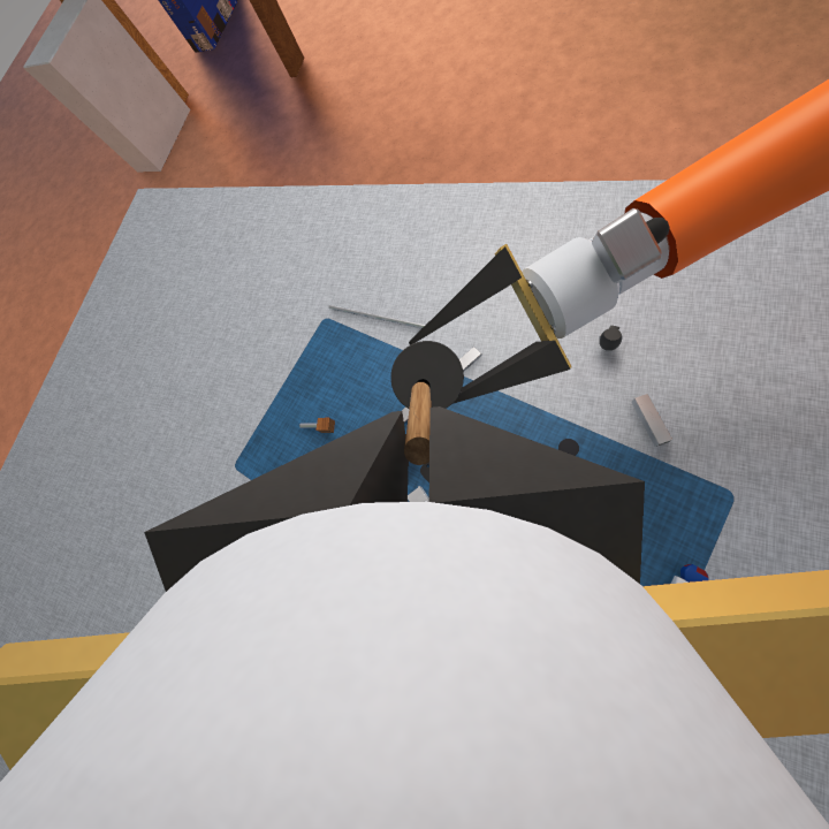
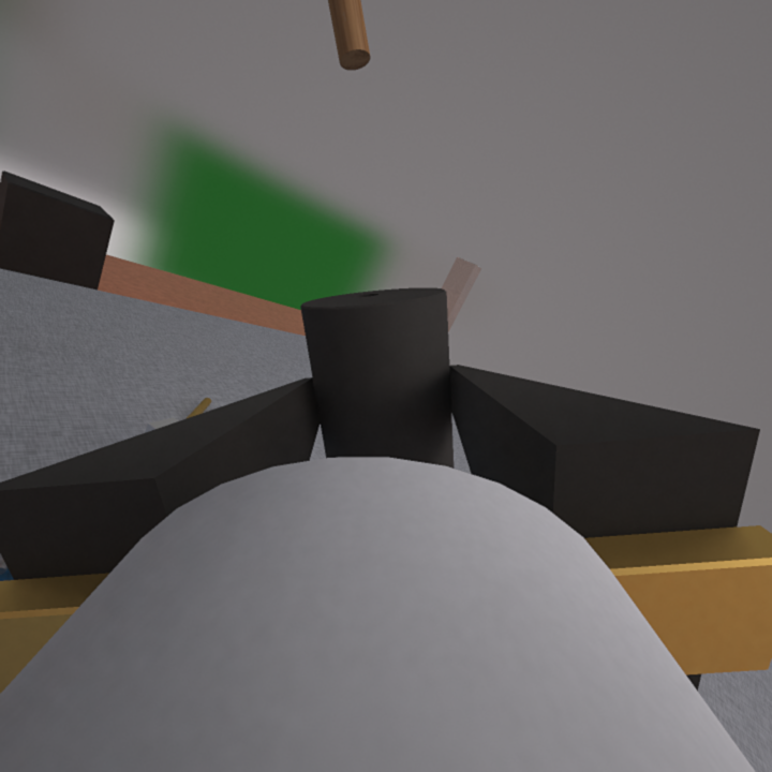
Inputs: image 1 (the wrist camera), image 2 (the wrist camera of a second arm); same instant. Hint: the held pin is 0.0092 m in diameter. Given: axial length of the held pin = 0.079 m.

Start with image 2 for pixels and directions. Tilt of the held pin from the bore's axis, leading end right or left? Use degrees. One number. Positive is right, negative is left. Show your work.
Leading end at (355, 60)
10 mm back along its center line: (347, 20)
If it were straight, that would be at (350, 17)
The difference has a component of 3.1 px left
At about 3.5 px/mm, that's 3.1 / 3.5 = 0.9 mm
Its rear end leans asin(0.9 / 10) = 5° that way, so its leading end points right
Answer: 5
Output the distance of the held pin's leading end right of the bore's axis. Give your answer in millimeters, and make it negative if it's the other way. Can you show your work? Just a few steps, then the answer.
Leading end at (355, 60), bore at (364, 295)
Gap along the axis ≈ 66.9 mm
Pushed straight in, it lands at (378, 294)
Its miss has a component of 13.9 px right
Scale that way ≈ 2.86 px/mm
Offset = 13.9 / 2.86 = 4.9 mm
Answer: 4.9
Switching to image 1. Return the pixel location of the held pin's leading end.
(420, 391)
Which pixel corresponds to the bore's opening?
(422, 386)
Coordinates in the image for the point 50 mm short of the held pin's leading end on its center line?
(420, 422)
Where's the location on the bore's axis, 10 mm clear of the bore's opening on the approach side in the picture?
(423, 387)
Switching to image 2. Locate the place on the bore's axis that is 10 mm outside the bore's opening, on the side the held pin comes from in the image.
(361, 265)
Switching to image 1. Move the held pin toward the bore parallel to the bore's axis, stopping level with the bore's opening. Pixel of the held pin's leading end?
(417, 381)
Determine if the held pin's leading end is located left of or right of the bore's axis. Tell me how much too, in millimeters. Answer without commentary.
Left, 3.6 mm
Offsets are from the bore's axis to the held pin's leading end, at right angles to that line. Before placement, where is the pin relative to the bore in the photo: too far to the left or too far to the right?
It's too far to the left.
